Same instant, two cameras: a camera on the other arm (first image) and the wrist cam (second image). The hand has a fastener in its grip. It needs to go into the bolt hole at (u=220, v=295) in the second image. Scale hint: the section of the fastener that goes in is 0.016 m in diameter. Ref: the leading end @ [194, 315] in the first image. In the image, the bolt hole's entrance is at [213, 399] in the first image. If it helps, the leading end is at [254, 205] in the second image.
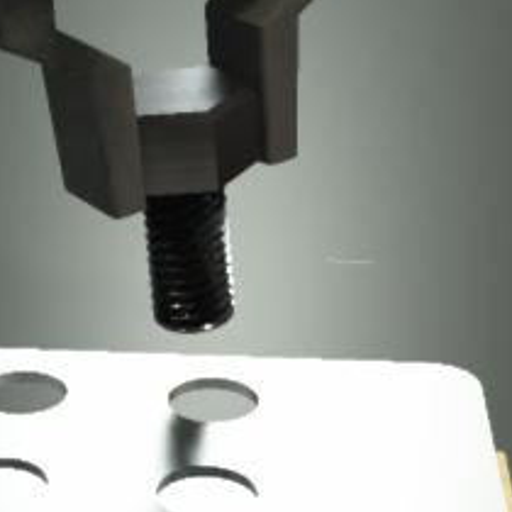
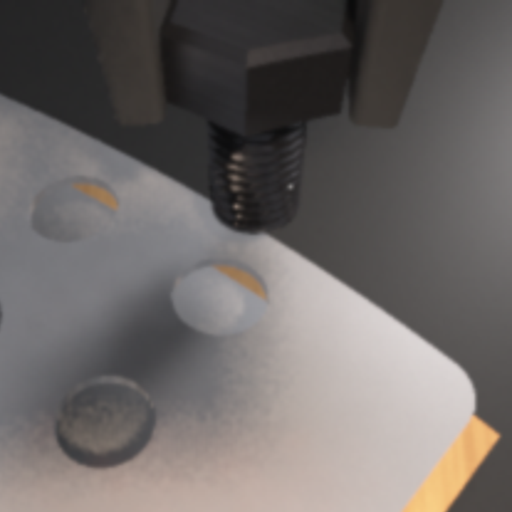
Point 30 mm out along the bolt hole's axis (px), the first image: [217, 254]
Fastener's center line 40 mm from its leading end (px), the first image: [177, 121]
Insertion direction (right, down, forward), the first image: [0.03, 0.87, 0.49]
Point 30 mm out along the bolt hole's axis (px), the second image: [233, 192]
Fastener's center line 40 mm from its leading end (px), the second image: [260, 33]
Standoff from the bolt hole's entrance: 0.0102 m
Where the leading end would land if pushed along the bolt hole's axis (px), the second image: [249, 237]
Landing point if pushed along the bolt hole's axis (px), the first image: [193, 362]
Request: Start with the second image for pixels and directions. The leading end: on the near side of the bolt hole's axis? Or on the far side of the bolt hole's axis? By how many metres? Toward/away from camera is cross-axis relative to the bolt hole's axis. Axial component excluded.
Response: Far side, 0.0146 m
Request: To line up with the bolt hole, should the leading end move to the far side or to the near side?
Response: Near side
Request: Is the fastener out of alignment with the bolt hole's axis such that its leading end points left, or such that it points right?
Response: Right
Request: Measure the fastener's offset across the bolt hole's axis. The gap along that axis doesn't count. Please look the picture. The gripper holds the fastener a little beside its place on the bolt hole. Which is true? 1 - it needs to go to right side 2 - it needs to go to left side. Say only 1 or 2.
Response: 2
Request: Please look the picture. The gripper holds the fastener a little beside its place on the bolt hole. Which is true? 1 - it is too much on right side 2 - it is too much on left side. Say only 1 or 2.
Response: 1
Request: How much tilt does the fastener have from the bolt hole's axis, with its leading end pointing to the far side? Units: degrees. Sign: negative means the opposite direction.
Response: -2
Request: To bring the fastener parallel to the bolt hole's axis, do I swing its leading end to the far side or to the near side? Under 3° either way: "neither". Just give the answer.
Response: neither
